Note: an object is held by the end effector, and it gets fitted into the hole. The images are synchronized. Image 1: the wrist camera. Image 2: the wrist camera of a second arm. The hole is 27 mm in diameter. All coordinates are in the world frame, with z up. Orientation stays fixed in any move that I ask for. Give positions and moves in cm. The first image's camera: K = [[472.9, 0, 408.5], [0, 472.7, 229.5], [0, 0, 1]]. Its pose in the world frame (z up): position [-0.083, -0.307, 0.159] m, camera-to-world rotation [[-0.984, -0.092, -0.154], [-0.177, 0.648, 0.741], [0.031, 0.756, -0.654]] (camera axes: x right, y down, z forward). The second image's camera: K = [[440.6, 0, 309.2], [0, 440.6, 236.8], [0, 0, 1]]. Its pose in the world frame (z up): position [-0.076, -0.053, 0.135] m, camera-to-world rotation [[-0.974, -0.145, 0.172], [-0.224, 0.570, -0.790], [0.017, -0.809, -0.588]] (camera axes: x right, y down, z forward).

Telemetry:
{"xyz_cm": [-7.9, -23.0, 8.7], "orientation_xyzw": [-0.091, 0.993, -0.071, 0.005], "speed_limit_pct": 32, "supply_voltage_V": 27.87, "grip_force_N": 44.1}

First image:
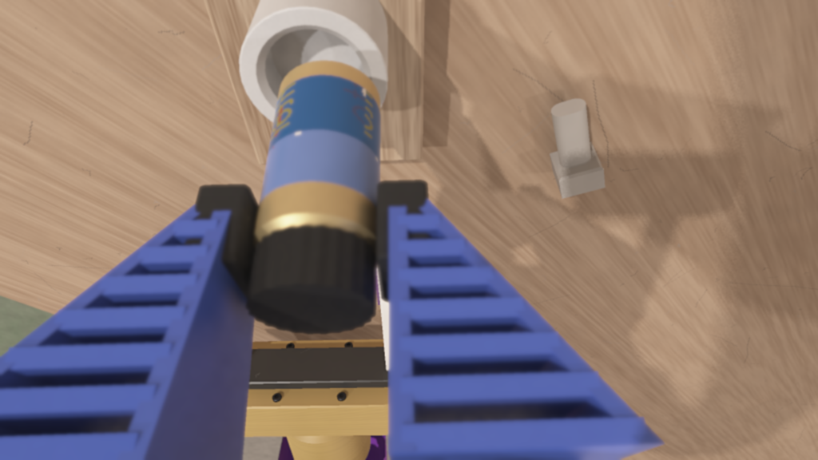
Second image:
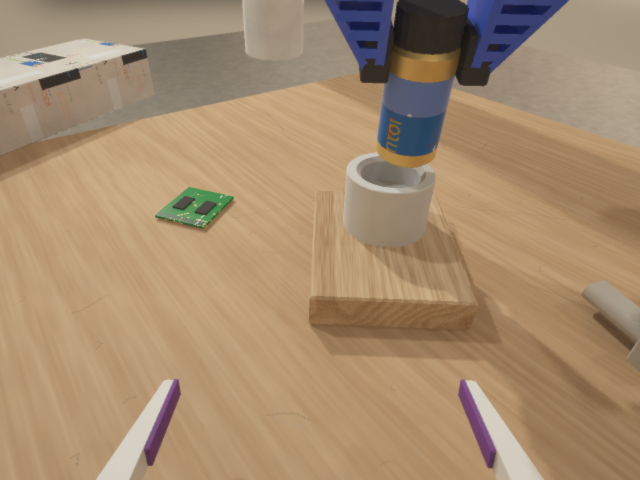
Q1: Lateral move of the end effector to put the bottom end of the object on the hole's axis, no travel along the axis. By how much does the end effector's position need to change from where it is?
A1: [0.5, 0.1, 0.0]
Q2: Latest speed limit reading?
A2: 32%
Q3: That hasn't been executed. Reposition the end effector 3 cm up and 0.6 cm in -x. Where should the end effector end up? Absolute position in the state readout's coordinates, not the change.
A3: [-8.5, -23.0, 11.7]
